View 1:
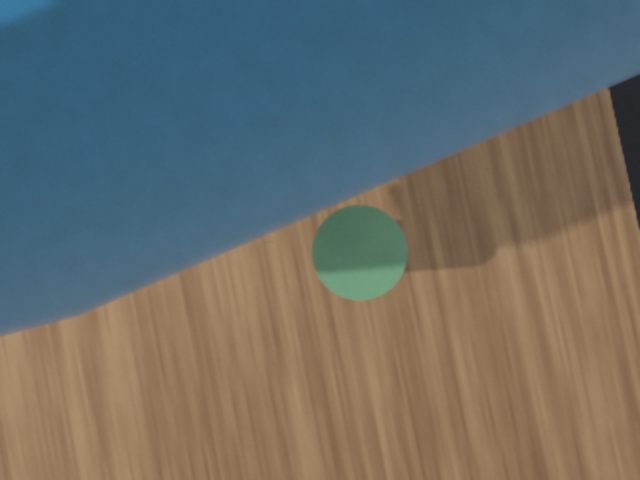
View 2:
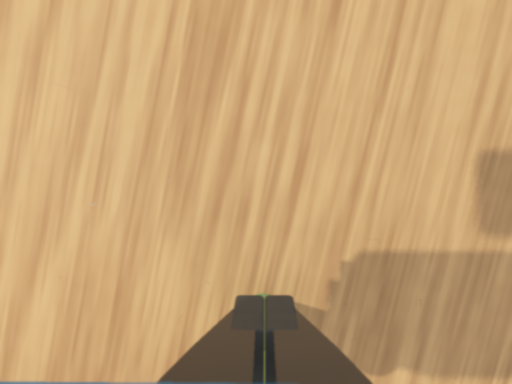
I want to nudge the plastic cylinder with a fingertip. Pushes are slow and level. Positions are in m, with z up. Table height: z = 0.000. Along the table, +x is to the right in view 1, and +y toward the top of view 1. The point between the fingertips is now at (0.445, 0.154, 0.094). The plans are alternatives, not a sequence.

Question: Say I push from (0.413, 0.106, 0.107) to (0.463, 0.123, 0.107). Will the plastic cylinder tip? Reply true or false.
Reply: true

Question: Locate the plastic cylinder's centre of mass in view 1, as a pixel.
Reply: (346, 252)

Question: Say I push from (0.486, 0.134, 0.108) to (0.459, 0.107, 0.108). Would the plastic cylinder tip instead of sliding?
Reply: Yes.
